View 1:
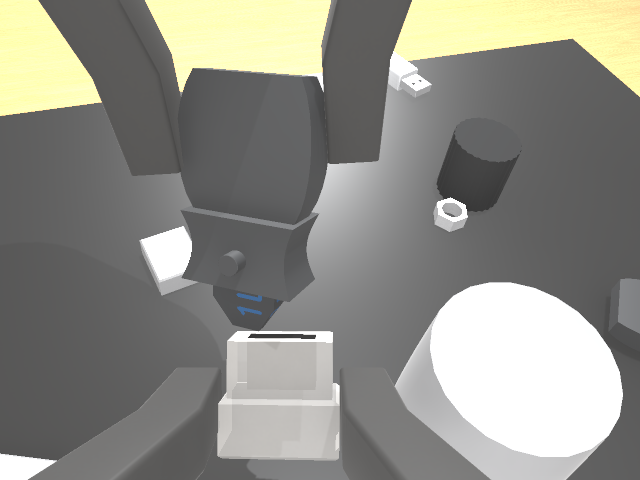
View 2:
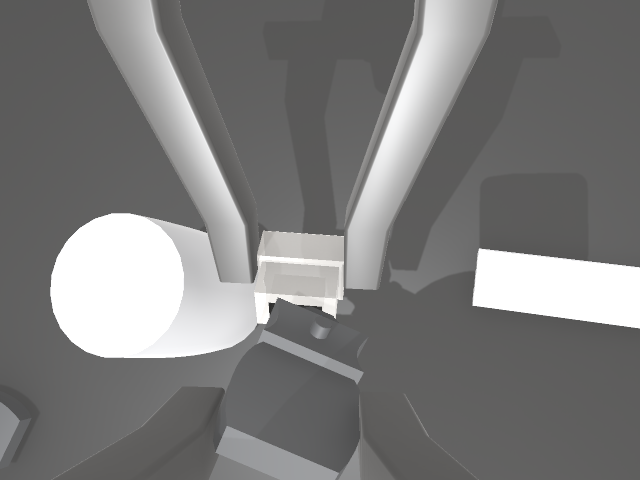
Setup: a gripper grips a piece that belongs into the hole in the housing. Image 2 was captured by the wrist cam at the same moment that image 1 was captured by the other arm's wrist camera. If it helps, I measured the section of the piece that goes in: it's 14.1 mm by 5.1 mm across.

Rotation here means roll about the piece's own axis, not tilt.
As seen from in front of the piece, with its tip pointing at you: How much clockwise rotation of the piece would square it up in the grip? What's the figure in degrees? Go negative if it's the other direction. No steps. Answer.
+21

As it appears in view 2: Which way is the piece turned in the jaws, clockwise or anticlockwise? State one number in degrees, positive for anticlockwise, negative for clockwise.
-21

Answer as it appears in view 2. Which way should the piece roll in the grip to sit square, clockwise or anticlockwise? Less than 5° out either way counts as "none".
Anticlockwise

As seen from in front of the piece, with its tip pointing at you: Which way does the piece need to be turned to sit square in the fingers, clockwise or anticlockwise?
Clockwise
